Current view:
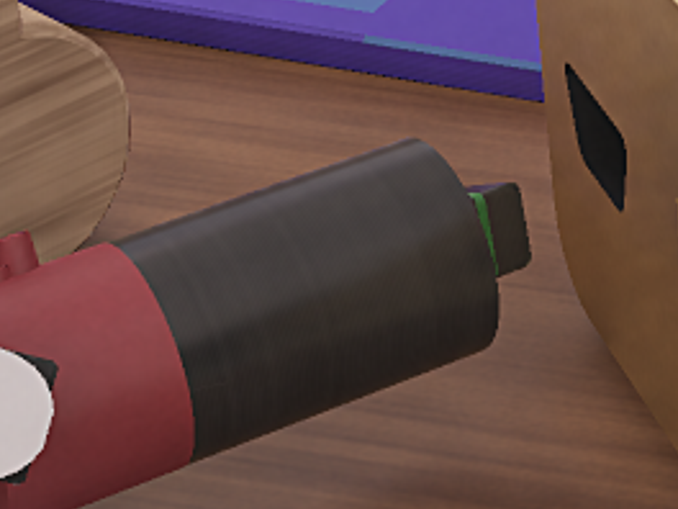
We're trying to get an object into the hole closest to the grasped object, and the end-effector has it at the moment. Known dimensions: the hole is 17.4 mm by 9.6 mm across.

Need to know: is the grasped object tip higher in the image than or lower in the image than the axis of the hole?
lower
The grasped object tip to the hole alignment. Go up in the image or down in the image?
up
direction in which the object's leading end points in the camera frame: [0.81, -0.28, 0.52]
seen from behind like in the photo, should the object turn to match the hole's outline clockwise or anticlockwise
clockwise
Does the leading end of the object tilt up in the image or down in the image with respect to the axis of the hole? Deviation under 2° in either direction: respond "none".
up
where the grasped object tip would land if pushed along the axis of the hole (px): [602, 198]
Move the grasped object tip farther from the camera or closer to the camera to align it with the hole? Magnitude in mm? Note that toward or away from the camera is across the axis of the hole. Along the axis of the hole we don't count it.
closer, 3.1 mm
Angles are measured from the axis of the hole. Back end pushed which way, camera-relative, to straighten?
Away from the camera.
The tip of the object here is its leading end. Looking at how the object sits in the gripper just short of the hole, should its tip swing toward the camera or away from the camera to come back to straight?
Its tip should swing 10° toward the camera.
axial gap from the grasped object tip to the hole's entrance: 10.1 mm
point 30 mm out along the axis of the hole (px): [277, 219]
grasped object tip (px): [497, 224]
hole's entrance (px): [597, 142]
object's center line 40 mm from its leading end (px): [85, 376]
